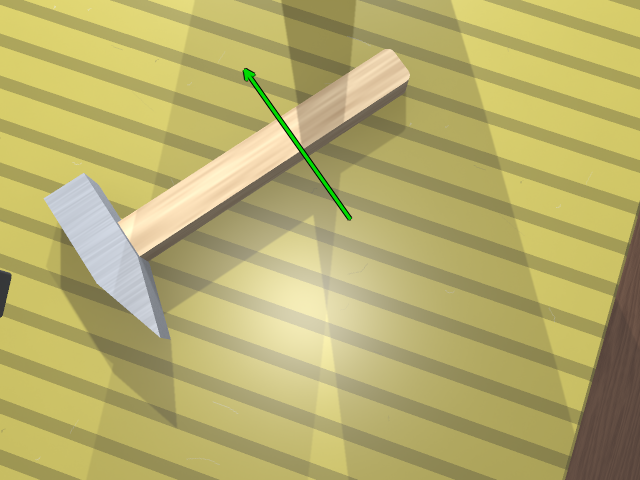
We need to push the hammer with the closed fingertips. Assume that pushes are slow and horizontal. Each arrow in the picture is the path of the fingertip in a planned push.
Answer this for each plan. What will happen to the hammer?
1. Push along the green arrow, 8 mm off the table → It slides, and turns counterclockwise by about 35° (seen from above).
